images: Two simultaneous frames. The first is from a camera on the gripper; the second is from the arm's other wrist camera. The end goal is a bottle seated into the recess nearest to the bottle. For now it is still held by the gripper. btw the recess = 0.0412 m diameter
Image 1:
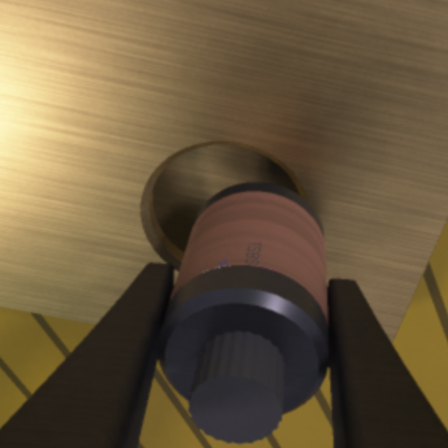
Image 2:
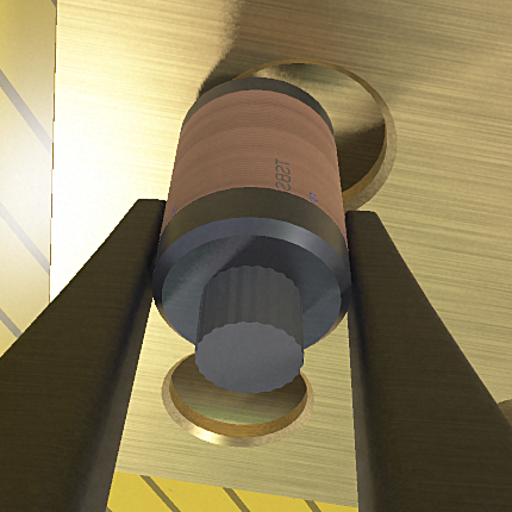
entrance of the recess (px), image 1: (225, 218)
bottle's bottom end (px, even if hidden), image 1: (258, 237)
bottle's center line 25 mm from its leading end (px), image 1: (251, 293)
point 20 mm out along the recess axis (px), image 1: (218, 263)
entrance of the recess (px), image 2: (297, 148)
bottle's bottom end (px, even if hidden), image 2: (257, 139)
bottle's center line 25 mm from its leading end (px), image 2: (254, 211)
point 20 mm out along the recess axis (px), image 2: (297, 200)
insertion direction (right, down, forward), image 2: [0.06, -0.53, 0.84]
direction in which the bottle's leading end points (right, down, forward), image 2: [0.02, -0.57, 0.82]
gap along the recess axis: 2 mm
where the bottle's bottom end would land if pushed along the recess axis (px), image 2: (257, 133)
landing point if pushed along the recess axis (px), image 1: (259, 232)

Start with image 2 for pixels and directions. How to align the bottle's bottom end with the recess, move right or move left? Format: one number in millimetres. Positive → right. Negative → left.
9

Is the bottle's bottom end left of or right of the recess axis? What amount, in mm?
9 mm left

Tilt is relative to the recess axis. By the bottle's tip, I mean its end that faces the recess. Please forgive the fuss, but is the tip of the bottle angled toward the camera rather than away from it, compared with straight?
Yes

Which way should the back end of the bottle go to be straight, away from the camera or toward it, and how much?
Toward the camera, 3 degrees.

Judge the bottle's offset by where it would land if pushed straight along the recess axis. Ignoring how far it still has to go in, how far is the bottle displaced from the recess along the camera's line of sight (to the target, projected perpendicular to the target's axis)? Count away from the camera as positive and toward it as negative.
-3 mm

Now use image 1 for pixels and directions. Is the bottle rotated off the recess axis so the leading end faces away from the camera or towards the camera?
away
